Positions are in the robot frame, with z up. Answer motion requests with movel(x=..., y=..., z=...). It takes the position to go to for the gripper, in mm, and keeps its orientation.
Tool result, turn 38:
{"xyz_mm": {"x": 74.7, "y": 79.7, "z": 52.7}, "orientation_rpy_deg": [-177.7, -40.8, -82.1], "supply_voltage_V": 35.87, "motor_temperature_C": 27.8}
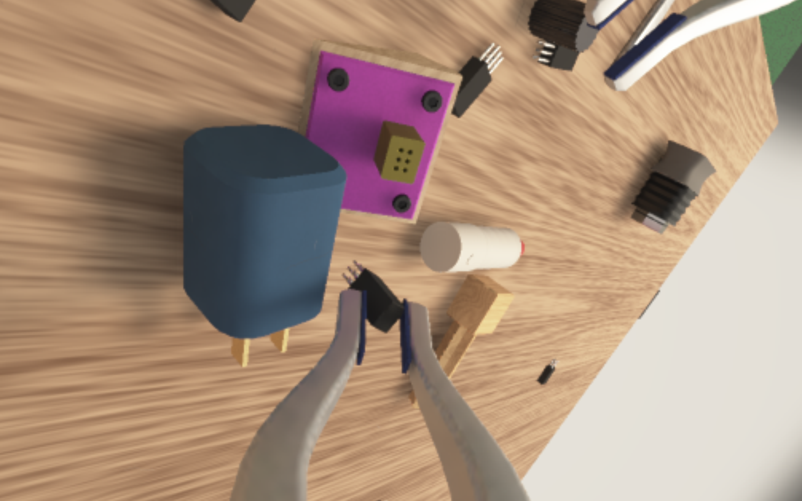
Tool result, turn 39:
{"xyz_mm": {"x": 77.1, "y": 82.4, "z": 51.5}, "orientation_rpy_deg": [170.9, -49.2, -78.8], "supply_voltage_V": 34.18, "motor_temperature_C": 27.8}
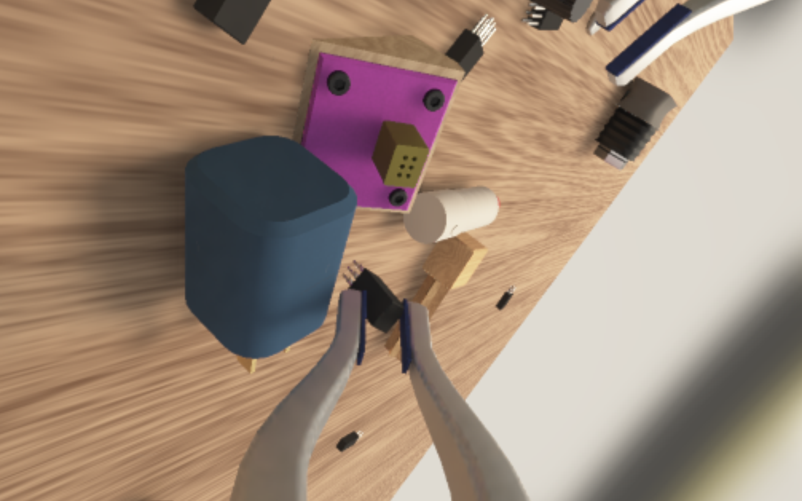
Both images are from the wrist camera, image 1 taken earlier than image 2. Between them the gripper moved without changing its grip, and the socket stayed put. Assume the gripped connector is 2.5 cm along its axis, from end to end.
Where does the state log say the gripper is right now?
{"x": 77.1, "y": 82.4, "z": 51.5}
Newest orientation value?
[170.9, -49.2, -78.8]
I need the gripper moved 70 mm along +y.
movel(x=77.1, y=152.4, z=51.5)
